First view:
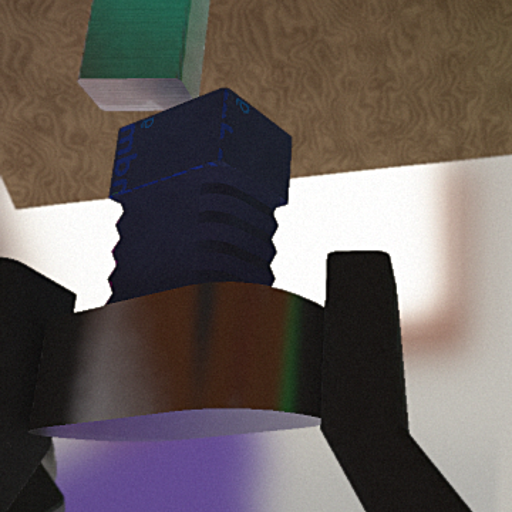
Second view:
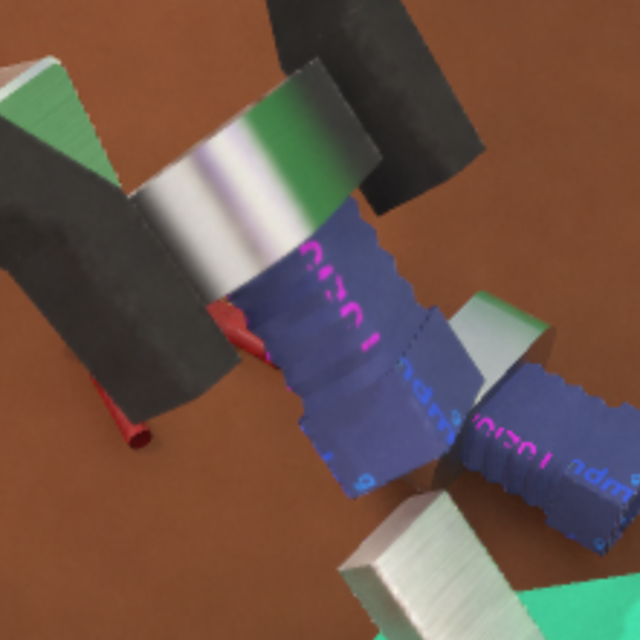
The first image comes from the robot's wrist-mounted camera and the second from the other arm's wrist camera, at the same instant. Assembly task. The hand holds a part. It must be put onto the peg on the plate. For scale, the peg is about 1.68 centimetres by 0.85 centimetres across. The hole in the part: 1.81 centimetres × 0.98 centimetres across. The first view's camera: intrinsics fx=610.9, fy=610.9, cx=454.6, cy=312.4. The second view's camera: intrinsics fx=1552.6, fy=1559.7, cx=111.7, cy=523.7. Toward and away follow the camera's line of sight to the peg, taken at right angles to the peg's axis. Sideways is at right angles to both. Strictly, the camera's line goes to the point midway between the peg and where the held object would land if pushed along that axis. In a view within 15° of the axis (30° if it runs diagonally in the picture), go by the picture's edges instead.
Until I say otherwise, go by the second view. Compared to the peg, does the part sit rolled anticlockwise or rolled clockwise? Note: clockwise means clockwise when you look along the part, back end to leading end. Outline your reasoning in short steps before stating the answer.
Across its leading end, its midline runs from [372, 463] to [469, 413]
Matched to the peg, that would run from [383, 450] to [458, 427]
So it's rolled about 26° anticlockwise
Answer: anticlockwise

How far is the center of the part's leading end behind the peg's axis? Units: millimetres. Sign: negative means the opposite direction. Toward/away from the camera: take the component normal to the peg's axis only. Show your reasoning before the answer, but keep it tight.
The second view: leading end at [420, 439], peg at [391, 529]
The first view: leading end at [207, 132], peg at [139, 95]
Let g be the gap along the axis, d the offset away from the second view's camera, and s the offset to the right in the second view
s ≈ 9.9 mm
In the second view it looks 7.9 mm out along the axis: 0.96 g + 0.28 d - 0.01 s = 7.9
In the first view it looks 3.1 mm out along the axis: 0.83 g - 0.55 d + 0.08 s = 3.1
Solving: g = 6.6 mm, d = 5.8 mm
Answer: 5.8

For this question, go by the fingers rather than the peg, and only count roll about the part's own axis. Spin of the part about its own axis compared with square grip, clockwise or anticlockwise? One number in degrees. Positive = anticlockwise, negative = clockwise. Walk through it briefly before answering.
Across its leading end, its midline runs from [372, 463] to [469, 413]
Square in the fingers, that would run from [383, 450] to [458, 427]
So it's rolled about 26° anticlockwise
Answer: 26

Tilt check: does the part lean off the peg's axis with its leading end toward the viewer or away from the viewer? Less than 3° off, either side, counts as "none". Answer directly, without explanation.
none
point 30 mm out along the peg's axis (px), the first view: [115, 260]
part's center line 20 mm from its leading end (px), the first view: [196, 242]
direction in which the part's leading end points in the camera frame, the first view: [-0.03, -0.96, 0.29]
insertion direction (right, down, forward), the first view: [-0.03, -0.95, 0.30]
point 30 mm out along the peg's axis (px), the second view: [264, 345]
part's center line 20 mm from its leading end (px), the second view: [338, 317]
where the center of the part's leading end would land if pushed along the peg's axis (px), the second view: [446, 478]
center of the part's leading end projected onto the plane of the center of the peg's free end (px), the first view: [210, 99]

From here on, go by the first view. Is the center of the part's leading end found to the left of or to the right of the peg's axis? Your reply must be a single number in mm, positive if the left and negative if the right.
-10.8

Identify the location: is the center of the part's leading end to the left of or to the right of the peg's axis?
right
